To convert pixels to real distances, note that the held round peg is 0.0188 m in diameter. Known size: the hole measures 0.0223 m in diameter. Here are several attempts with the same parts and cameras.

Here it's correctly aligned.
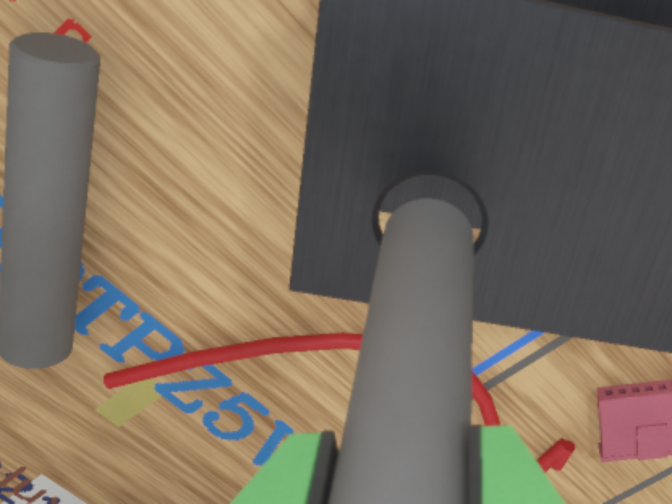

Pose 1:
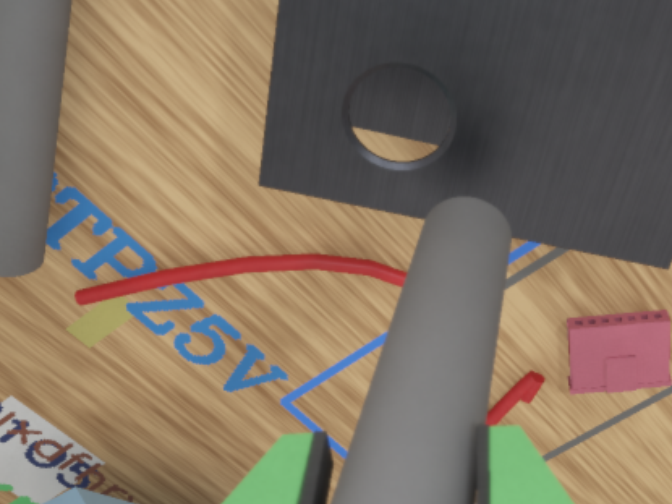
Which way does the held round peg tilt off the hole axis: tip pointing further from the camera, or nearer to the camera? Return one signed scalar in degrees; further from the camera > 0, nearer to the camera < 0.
-1.3
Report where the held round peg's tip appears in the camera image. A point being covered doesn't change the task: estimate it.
(467, 234)
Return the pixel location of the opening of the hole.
(399, 118)
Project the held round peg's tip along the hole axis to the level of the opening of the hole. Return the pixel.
(468, 192)
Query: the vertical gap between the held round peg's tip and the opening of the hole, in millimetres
19.4 mm

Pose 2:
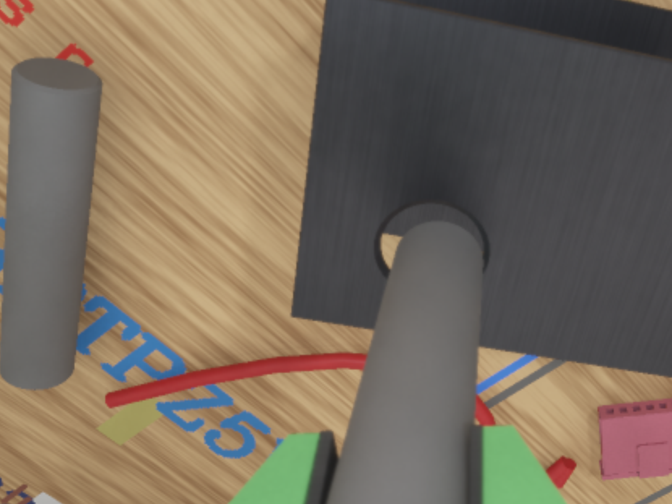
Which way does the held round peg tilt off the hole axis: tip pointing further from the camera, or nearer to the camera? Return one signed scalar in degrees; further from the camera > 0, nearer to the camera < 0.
4.8
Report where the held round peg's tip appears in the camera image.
(439, 259)
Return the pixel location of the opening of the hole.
(432, 251)
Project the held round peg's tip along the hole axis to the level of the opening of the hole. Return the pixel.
(439, 252)
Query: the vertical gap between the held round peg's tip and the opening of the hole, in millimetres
3.1 mm

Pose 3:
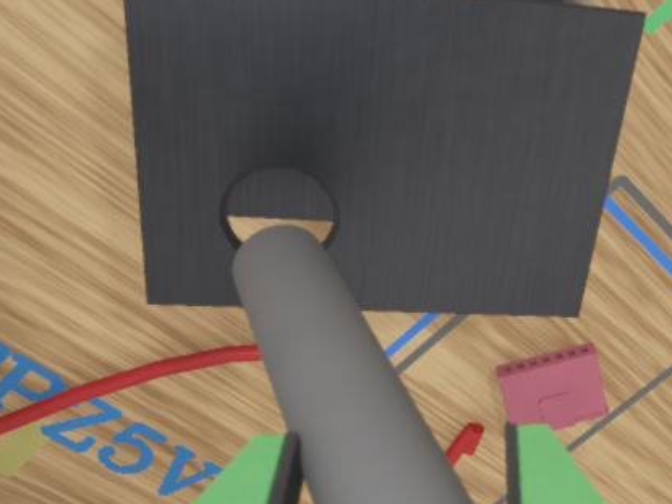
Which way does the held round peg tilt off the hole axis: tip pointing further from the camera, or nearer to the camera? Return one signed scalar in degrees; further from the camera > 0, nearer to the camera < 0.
6.2
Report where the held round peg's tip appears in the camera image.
(279, 264)
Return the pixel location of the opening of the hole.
(280, 217)
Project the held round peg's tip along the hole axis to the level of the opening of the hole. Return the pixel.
(283, 237)
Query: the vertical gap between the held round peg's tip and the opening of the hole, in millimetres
11.3 mm

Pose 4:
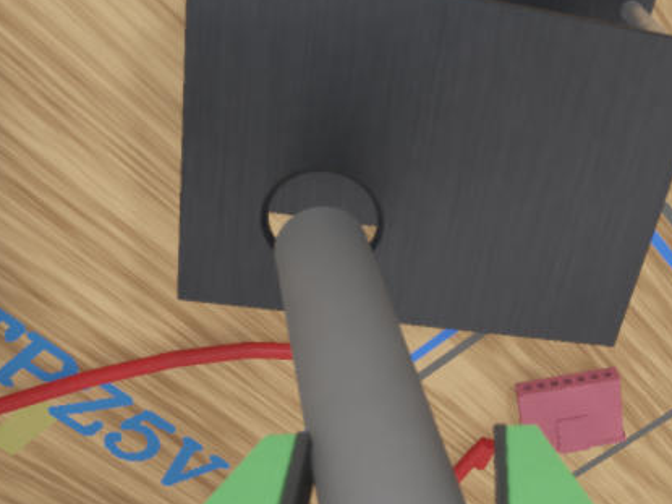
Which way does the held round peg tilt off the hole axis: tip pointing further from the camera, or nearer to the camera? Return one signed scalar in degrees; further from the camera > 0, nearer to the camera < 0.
2.9
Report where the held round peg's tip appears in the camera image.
(320, 245)
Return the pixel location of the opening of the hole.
(322, 222)
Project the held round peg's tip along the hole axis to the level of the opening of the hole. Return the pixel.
(322, 238)
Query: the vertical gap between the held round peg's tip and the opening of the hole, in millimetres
2.9 mm

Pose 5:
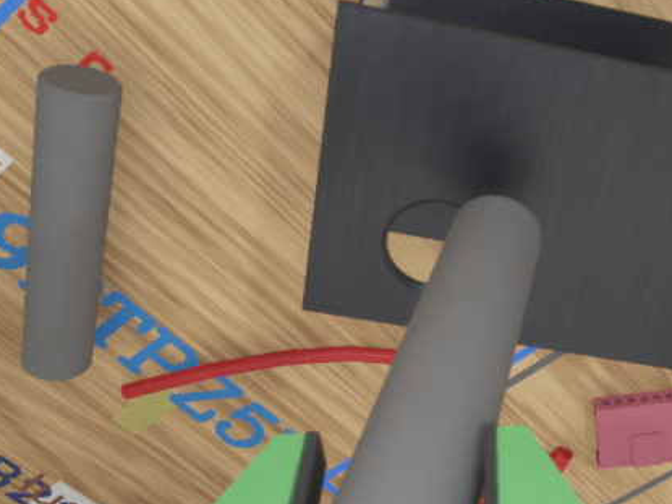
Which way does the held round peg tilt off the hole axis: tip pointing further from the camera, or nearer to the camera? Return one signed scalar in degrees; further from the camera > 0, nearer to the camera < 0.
-1.5
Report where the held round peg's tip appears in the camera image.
(497, 233)
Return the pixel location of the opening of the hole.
(435, 247)
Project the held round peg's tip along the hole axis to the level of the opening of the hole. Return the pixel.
(496, 203)
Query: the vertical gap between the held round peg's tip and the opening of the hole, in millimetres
13.1 mm

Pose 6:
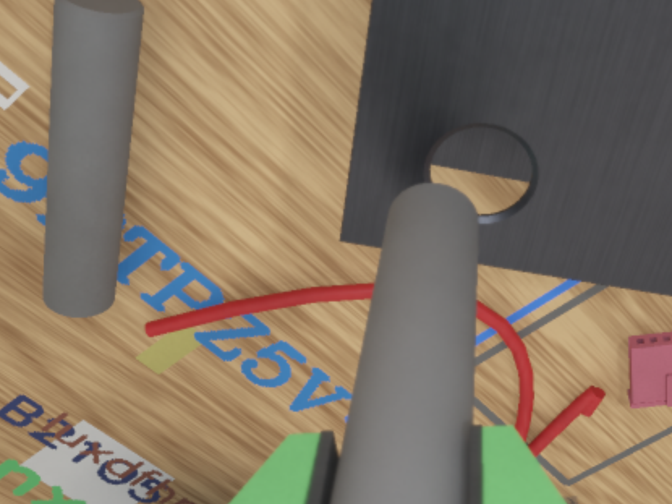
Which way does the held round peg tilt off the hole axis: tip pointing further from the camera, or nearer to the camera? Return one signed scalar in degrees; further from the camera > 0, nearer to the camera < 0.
0.0
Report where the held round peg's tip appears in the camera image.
(433, 219)
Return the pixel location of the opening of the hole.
(481, 175)
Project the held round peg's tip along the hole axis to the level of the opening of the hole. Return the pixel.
(436, 190)
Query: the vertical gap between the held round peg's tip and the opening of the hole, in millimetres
12.1 mm

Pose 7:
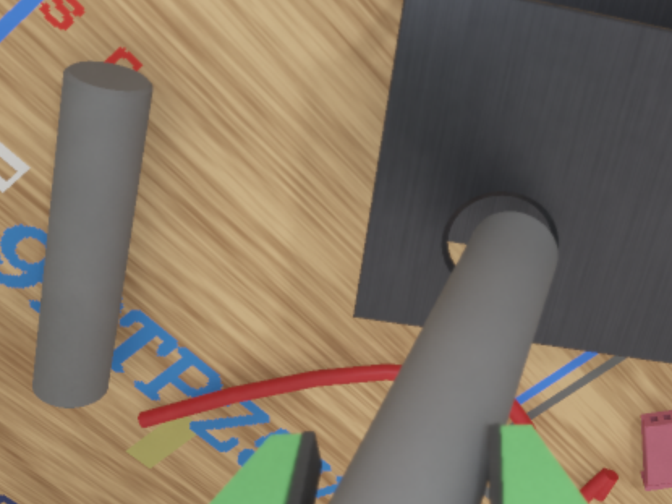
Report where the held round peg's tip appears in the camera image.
(514, 249)
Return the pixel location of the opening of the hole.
(500, 245)
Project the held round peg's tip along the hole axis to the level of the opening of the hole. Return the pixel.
(513, 243)
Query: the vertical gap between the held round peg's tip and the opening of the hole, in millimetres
3.0 mm
